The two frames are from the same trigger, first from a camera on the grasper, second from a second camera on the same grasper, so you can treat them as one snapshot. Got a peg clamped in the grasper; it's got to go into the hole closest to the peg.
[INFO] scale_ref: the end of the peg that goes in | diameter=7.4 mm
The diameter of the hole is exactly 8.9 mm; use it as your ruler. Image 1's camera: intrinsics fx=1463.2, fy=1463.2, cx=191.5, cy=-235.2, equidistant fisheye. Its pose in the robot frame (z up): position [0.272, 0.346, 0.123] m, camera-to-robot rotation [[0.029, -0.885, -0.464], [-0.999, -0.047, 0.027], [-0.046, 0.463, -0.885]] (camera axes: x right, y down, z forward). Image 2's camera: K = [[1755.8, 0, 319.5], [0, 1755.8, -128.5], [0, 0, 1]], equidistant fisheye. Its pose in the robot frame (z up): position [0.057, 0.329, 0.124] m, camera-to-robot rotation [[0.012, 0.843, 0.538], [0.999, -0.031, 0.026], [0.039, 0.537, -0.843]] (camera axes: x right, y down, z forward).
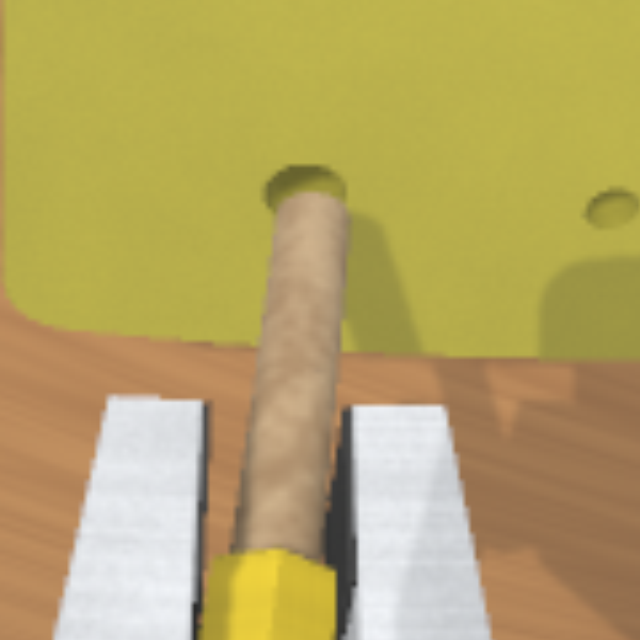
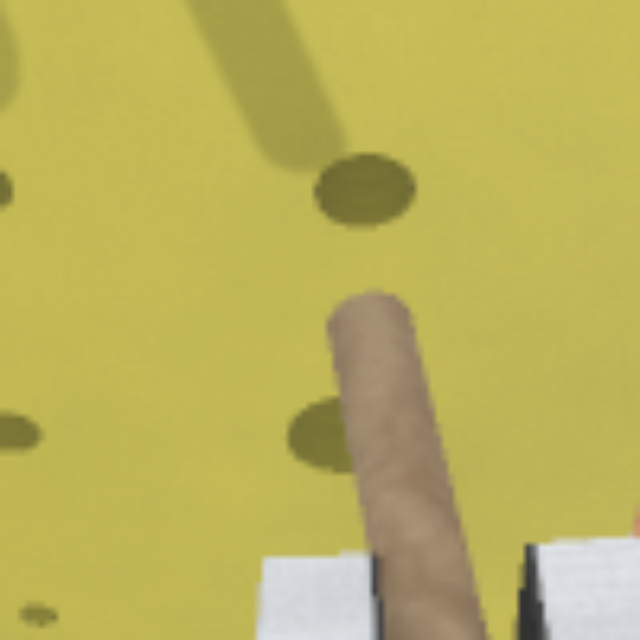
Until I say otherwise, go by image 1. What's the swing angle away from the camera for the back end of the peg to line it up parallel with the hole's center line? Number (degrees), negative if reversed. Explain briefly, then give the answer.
If it were straight, the peg would be seen about 45° from end-on
It's seen about 47° from end-on
Its back end leans 47 - 45 = 2° farther from the camera, so its tip points closer to the camera
Final answer: -2
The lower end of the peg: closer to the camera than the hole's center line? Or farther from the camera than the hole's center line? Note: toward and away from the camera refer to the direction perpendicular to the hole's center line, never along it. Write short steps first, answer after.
Image 1: tip at [313, 215], hole at [305, 194]
Image 2: tip at [368, 319], hole at [364, 191]
Let g be the gap along the axis, d the offset away from image 1's camera, and s the offset to the right in image 1
s ≈ 0.8 mm
In image 1 it looks 2.1 mm out along the axis: 0.7 g + 0.71 d = 2.1
In image 2 it looks 11.1 mm out along the axis: 0.68 g - 0.73 d + 0.02 s = 11.1
Solving: g = 9.5 mm, d = -6.4 mm
Final answer: closer
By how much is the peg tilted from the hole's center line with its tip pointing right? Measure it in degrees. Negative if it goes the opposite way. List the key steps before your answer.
Tip at [313, 215]
30 mm back along its center line: [286, 466]
If it were straight, that would be at [318, 462]
The difference has a component of 32.9 px left
At about 11.94 px/mm, that's 32.9 / 11.94 = 2.8 mm
Its back end leans asin(2.8 / 30) = 5° that way, so its tip points right
Final answer: 5
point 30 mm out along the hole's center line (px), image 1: [308, 418]
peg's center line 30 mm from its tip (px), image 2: [428, 597]
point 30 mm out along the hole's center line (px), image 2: [387, 458]
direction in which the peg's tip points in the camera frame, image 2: [-0.13, -0.50, 0.85]
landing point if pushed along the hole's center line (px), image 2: [362, 242]
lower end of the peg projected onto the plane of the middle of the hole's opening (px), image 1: [311, 150]
